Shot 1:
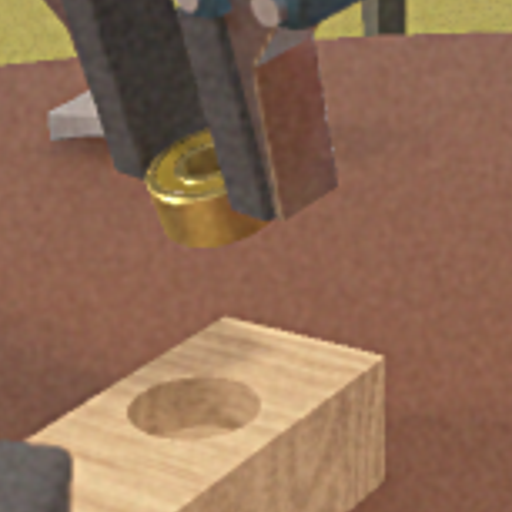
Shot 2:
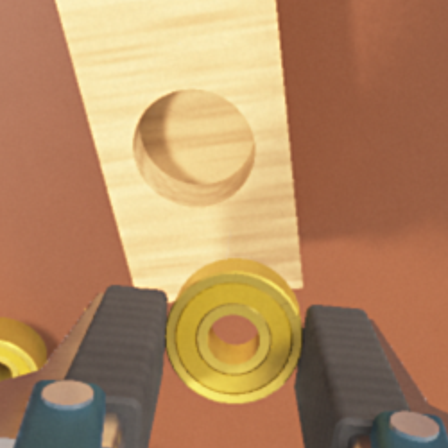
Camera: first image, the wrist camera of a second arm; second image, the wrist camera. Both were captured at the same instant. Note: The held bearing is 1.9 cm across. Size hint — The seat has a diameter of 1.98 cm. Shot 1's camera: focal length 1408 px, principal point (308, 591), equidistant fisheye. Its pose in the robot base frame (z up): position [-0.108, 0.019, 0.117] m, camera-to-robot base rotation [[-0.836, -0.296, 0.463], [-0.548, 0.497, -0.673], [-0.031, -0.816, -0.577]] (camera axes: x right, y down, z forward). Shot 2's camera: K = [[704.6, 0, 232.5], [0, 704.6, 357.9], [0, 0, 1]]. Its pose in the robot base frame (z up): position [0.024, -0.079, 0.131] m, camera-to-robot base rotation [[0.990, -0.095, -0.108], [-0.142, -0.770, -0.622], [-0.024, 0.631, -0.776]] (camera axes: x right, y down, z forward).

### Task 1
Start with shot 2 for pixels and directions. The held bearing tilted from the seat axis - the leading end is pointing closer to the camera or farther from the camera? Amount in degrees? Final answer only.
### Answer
Farther, 19°
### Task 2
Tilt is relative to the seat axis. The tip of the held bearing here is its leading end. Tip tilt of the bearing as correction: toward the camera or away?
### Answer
As correction, the tip should be tilted 19° toward the camera.
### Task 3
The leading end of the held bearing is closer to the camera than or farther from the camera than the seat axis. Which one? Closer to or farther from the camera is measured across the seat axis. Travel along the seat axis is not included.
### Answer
Farther
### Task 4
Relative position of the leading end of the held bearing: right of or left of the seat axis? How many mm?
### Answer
Right, 8.8 mm
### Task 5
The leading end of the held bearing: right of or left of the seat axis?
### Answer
Right
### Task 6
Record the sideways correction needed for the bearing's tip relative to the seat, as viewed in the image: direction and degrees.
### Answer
Left, 3°
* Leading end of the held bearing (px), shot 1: (224, 207)
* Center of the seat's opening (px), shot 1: (194, 407)
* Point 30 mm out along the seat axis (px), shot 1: (179, 214)
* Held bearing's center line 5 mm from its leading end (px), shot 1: (215, 181)
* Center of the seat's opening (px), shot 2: (194, 151)
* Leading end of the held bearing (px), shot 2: (235, 321)
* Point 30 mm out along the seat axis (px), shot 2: (178, 245)
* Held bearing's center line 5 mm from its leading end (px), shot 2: (234, 331)
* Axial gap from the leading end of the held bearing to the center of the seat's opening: 24.7 mm
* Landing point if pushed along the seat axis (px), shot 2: (238, 238)
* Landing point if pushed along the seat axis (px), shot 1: (233, 356)
